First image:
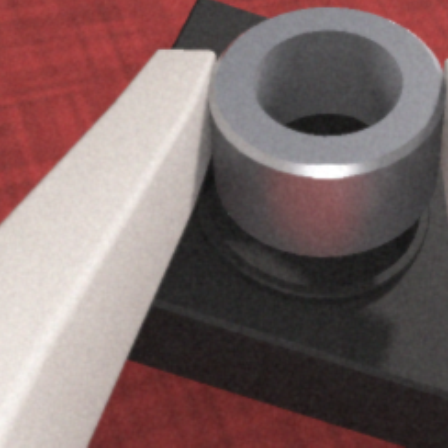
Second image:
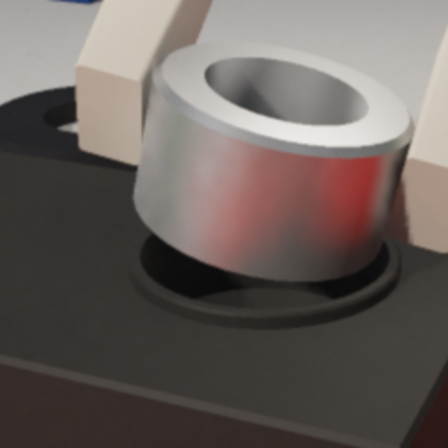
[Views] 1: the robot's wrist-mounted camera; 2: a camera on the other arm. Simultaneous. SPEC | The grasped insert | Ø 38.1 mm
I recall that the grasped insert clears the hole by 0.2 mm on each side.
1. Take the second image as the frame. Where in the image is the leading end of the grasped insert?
(258,213)
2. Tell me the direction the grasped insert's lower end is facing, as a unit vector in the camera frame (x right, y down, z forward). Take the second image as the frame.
[-0.20, 0.82, 0.53]
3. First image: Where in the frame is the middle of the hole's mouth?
(314,189)
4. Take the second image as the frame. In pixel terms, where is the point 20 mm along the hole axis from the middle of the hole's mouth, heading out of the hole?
(264,126)
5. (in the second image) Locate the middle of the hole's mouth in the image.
(264,251)
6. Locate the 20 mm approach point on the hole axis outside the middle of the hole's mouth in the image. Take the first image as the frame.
(340,115)
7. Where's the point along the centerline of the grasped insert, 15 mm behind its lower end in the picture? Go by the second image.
(279,122)
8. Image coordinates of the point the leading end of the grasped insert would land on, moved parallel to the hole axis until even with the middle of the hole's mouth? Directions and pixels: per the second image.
(258,252)
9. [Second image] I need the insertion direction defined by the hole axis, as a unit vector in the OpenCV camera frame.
[0.00, 0.88, 0.47]
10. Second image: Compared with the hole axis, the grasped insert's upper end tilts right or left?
right
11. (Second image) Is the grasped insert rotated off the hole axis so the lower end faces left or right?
left
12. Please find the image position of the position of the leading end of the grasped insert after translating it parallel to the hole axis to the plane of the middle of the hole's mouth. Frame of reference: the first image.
(319,187)
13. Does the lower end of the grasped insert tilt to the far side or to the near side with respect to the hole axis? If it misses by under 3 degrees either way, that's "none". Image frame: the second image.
far side
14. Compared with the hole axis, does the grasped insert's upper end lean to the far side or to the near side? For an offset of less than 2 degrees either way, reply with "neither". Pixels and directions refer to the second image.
near side
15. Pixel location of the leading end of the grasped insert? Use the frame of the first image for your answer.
(327,164)
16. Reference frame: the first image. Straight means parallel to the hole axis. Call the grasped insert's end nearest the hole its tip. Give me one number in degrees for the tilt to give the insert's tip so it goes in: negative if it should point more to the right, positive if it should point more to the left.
+12°
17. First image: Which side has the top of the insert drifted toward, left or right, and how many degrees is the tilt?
Left, 12°
